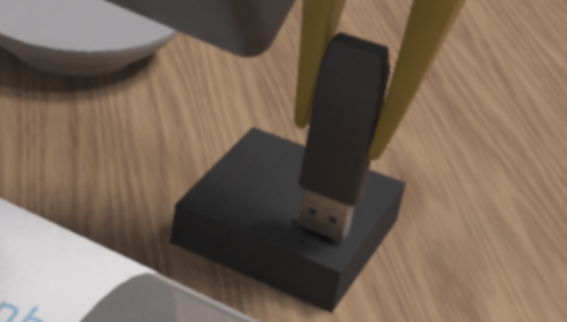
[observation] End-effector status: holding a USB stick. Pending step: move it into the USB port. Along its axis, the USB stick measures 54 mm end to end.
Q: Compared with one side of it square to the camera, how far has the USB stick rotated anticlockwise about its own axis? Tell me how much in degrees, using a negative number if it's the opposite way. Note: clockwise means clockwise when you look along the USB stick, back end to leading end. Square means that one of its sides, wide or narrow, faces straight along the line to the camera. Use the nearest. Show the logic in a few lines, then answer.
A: Across its leading end, its midline runs from (300, 220) to (345, 238)
Square to the camera, that would run from (298, 224) to (346, 235)
So it's rolled about 16° clockwise
Answer: -16

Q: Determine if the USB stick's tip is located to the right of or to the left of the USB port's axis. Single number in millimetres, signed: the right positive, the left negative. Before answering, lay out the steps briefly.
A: Leading end at (322, 229), USB port at (310, 231)
Gap along the axis ≈ 1.4 mm
Pushed straight in, it lands at (321, 233)
Its miss has a component of 11.4 px to the right
Scale that way ≈ 4.06 px/mm
Offset = 11.4 / 4.06 = 2.8 mm
Answer: +2.8

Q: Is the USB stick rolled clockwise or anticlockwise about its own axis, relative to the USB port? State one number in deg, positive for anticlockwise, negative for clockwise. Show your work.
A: Across its leading end, its midline runs from (300, 220) to (345, 238)
Matched to the USB port, that would run from (300, 220) to (345, 238)
So it's rolled about 0°
Answer: 0

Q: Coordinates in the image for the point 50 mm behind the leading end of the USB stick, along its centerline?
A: (357, 58)

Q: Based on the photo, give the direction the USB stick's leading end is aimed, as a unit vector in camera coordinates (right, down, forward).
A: [-0.04, 0.88, 0.48]

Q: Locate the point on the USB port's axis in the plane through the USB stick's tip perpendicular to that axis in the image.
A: (311, 227)

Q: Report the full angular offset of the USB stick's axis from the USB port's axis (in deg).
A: 0°
